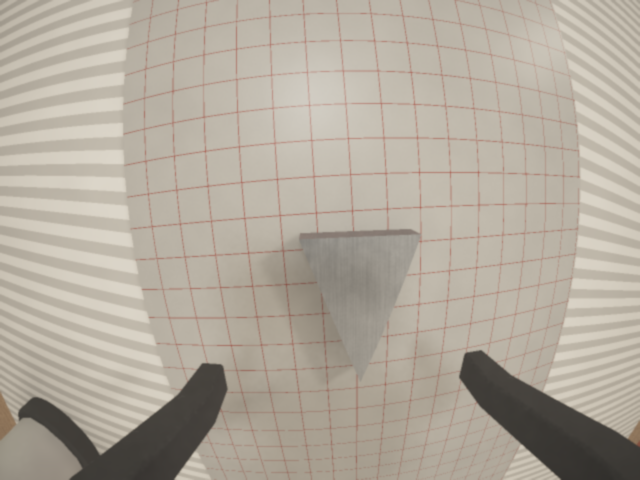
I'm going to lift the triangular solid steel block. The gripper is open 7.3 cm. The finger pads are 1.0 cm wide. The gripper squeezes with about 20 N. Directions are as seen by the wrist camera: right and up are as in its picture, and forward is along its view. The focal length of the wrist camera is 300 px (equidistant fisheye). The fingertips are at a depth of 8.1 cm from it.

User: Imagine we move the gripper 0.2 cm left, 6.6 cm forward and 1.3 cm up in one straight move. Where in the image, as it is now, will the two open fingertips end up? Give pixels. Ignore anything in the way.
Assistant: (259, 296) and (403, 292)

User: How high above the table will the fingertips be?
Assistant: -1.0 cm

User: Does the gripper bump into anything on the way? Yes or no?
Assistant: Yes
